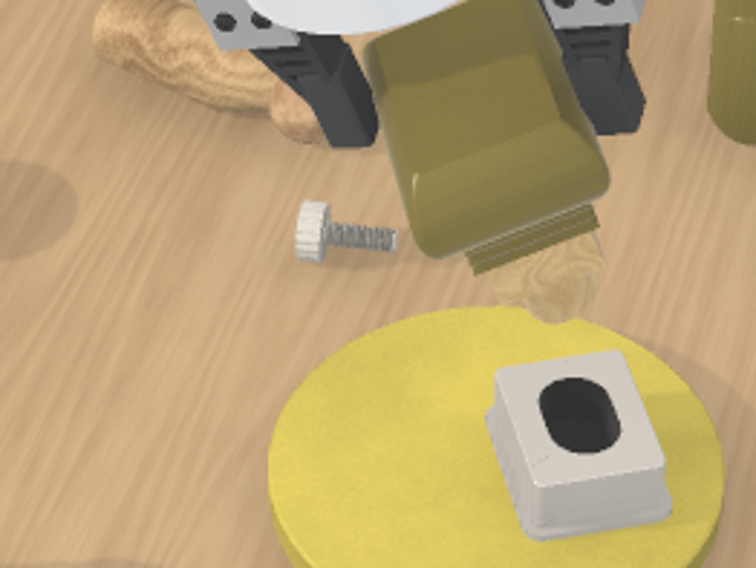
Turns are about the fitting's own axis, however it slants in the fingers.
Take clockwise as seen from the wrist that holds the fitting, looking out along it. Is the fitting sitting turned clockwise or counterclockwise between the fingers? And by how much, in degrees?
26° counterclockwise
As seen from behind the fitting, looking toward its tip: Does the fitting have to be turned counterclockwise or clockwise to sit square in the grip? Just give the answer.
clockwise
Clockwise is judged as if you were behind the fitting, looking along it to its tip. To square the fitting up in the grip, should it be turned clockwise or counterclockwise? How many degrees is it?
26° clockwise
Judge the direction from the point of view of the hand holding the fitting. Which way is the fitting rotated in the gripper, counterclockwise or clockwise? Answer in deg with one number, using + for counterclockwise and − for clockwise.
26
